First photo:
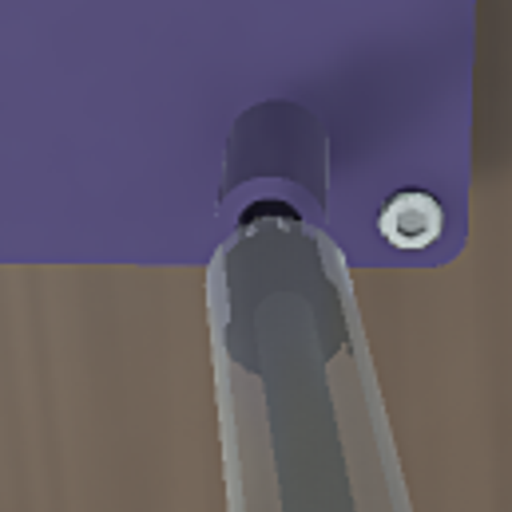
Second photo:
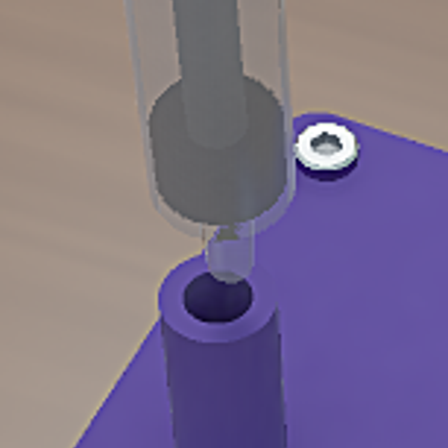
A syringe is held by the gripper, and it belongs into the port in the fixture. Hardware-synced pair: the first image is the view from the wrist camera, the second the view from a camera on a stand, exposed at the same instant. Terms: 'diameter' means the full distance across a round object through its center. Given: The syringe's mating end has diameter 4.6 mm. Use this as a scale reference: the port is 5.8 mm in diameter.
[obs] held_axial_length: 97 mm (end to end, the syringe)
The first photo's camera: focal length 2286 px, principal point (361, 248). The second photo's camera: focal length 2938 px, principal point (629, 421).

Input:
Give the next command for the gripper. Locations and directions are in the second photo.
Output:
Tilt the syringe's back end 6° to the far side, pivoting on its leading end. Move the syringe 1 mm left and 1 mm to the far side. Then slide it straight in.
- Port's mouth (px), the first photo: (270, 229)
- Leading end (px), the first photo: (268, 235)
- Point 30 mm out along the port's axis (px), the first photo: (255, 383)
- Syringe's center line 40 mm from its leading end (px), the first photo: (305, 435)
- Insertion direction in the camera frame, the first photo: [0.00, -0.39, 0.92]
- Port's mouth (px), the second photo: (217, 297)
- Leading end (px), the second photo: (230, 263)
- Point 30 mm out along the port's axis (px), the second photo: (194, 37)
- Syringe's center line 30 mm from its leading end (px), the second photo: (207, 29)
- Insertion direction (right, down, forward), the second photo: [-0.05, 0.61, 0.79]
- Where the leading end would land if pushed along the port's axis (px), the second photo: (233, 302)
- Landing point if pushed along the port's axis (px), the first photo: (270, 213)
